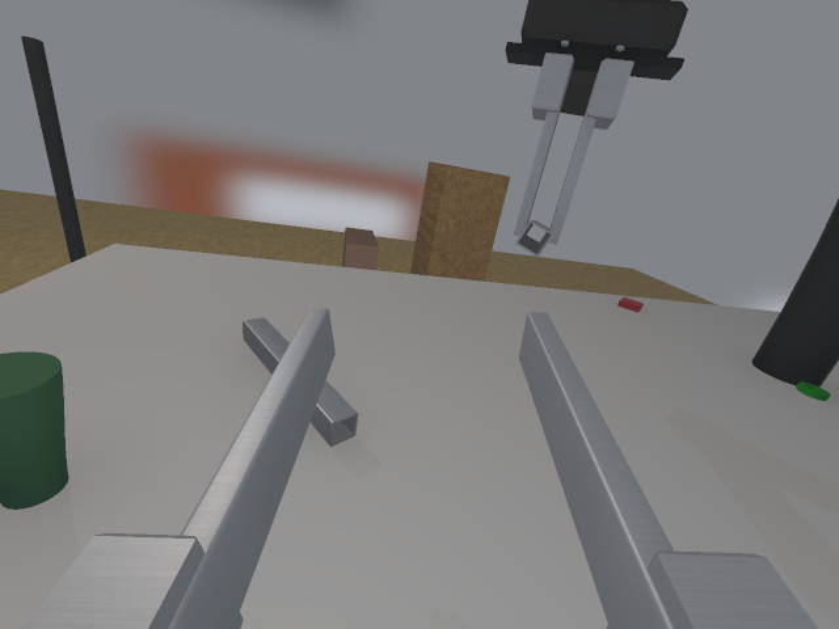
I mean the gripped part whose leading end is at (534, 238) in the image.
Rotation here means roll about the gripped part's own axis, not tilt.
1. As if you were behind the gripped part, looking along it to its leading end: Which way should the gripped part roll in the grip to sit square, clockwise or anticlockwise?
clockwise
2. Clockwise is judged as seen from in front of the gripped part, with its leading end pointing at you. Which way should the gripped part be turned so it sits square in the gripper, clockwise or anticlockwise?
anticlockwise
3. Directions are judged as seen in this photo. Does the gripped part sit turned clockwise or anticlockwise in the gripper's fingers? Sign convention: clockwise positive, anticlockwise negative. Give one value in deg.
17.8
